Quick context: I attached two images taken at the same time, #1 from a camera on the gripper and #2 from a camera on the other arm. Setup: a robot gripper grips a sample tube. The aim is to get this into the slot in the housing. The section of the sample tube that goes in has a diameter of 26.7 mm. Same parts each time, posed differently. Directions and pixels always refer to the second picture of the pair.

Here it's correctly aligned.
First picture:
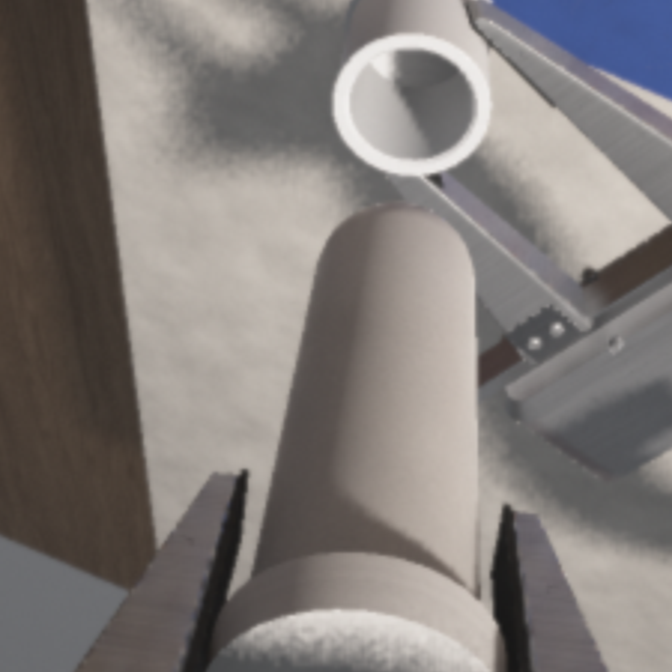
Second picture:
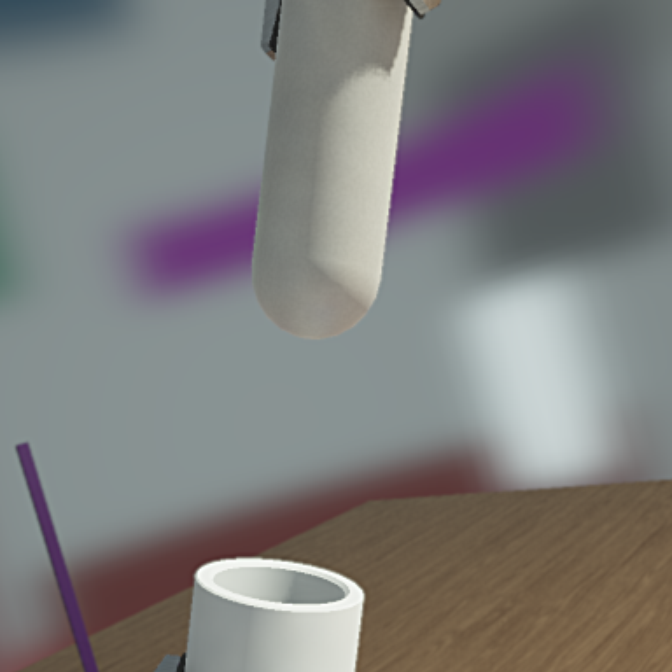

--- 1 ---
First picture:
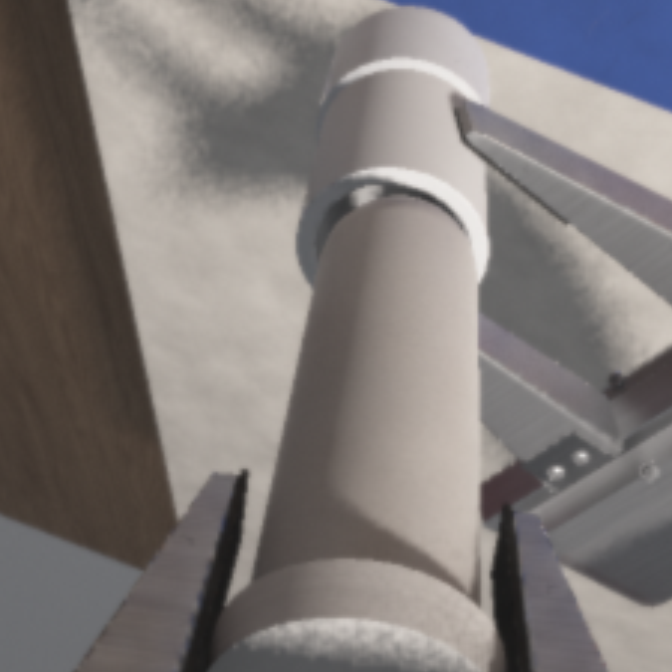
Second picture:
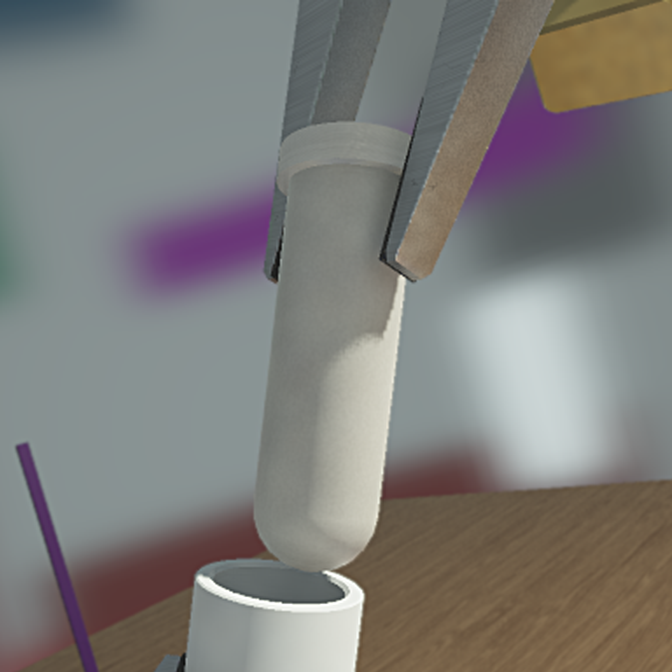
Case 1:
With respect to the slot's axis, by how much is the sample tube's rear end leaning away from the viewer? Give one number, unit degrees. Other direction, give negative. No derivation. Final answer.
0
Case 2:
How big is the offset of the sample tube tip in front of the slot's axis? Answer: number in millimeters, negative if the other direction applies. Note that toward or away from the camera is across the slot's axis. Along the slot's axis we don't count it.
-3.4
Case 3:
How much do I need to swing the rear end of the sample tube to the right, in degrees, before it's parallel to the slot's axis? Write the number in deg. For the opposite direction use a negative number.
0
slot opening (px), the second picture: [279, 581]
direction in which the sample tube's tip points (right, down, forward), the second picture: [-0.11, 0.99, 0.02]

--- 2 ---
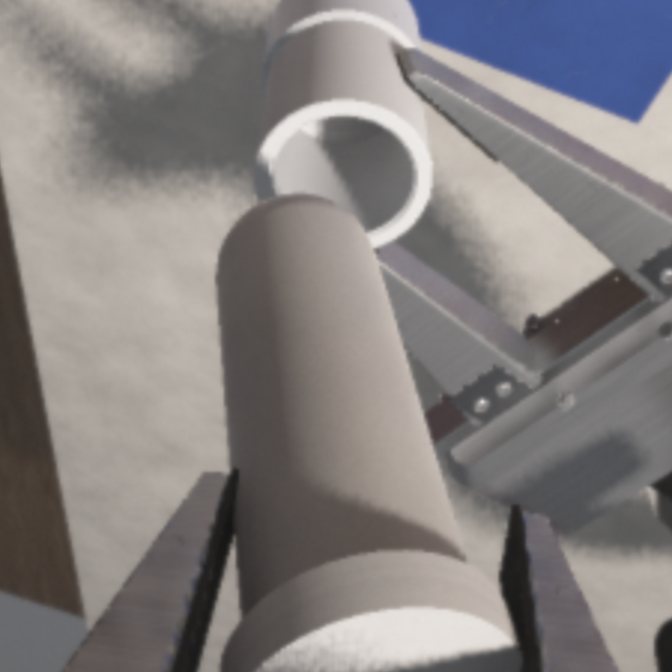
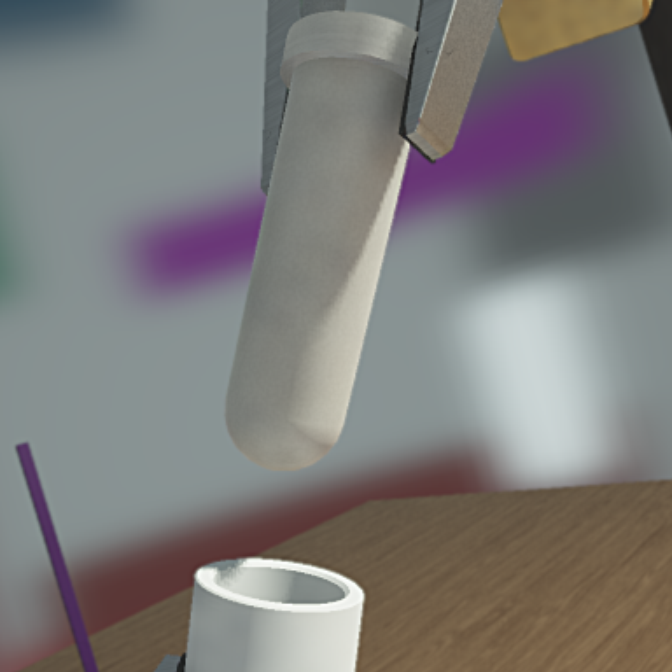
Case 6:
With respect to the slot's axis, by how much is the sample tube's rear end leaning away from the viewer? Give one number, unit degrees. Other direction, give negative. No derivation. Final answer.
-7
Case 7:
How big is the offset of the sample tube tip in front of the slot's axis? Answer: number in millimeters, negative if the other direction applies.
-9.3
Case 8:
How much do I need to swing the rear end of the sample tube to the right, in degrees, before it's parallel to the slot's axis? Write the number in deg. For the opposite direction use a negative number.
-6
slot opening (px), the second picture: [279, 581]
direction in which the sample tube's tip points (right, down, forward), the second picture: [-0.21, 0.97, 0.14]

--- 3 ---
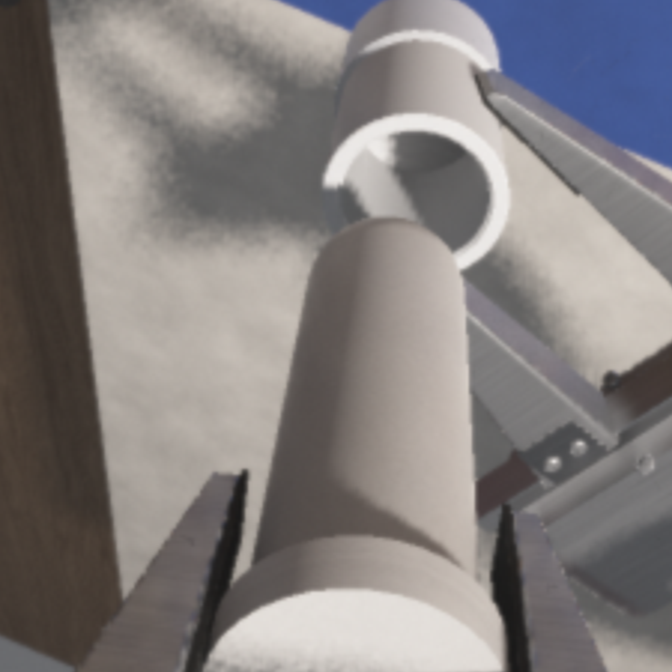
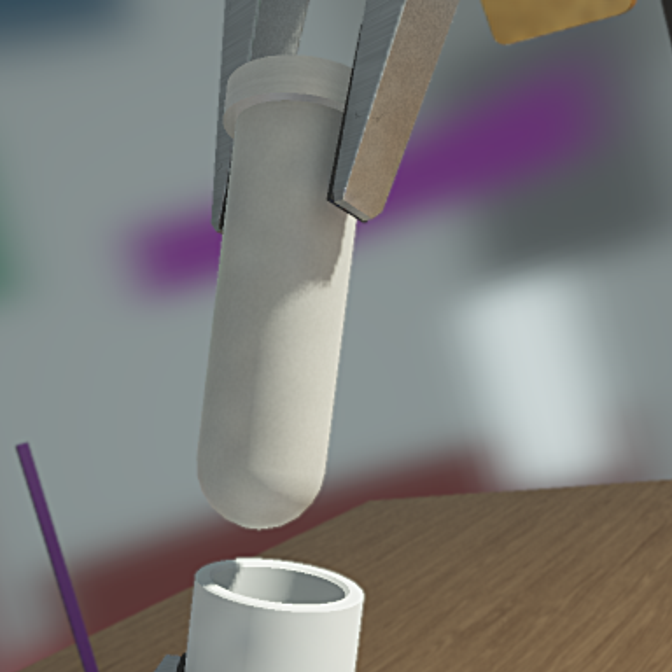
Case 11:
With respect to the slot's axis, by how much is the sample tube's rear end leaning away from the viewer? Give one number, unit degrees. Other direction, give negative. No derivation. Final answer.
0
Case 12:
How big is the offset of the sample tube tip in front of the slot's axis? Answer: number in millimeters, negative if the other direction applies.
1.0
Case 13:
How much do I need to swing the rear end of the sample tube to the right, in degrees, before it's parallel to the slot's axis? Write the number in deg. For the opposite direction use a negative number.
0
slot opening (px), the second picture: [279, 581]
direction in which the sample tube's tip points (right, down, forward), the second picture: [-0.12, 0.99, 0.03]

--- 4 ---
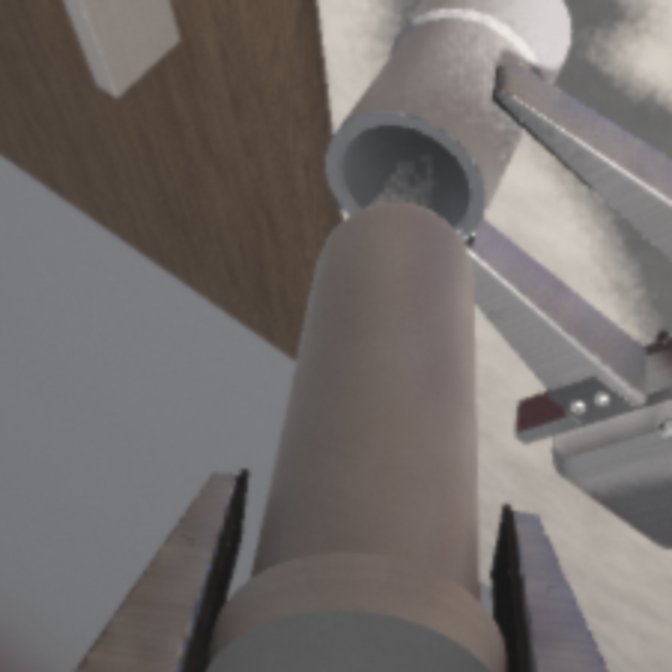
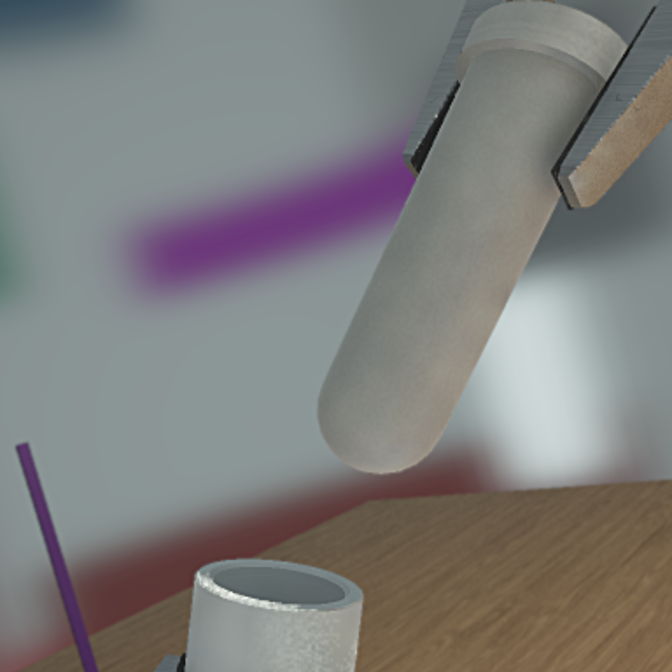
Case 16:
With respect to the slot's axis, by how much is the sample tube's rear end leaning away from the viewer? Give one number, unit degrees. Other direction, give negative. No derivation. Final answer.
-5
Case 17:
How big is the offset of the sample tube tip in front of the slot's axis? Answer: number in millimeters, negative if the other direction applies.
-2.3
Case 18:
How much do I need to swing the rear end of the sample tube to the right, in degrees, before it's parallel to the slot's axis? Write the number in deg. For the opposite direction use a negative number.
-18
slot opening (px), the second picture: [279, 581]
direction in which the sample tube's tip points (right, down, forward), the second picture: [-0.41, 0.90, 0.13]
